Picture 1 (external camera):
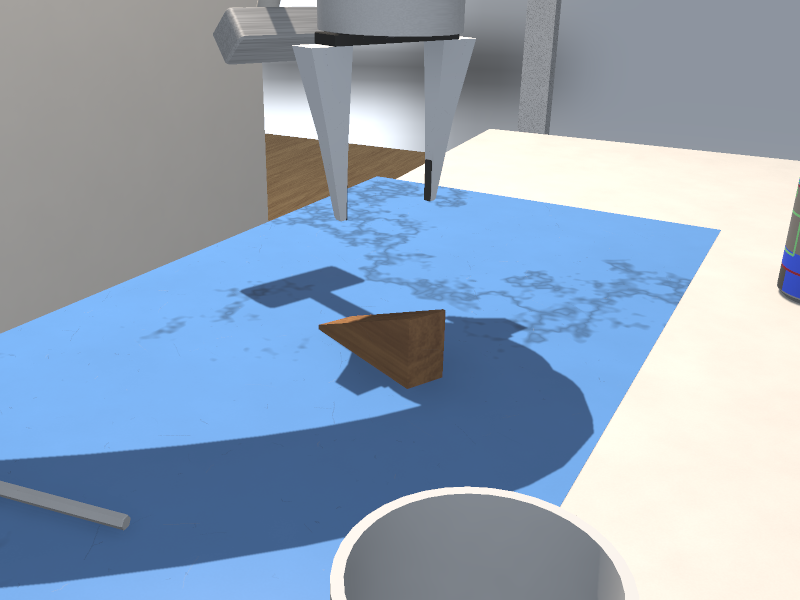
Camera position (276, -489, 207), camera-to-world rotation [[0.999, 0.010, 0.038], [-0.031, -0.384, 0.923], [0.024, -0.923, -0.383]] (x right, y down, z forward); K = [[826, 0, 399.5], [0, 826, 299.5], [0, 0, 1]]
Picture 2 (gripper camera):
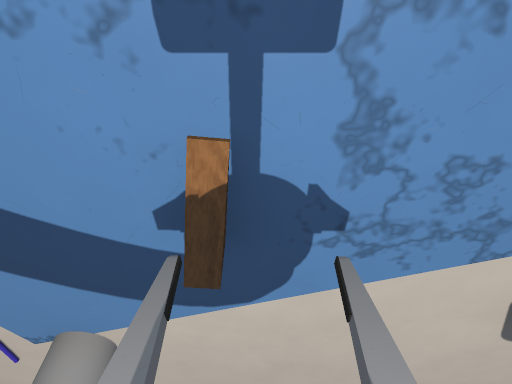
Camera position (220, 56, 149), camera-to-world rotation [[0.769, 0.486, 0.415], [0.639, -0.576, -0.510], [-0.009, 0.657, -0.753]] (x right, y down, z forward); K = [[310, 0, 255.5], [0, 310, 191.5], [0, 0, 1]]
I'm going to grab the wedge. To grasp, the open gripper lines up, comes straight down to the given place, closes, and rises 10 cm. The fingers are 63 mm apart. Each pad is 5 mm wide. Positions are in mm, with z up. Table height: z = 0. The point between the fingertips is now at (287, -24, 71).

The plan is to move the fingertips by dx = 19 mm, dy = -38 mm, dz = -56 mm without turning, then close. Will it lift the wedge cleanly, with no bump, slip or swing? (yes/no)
no
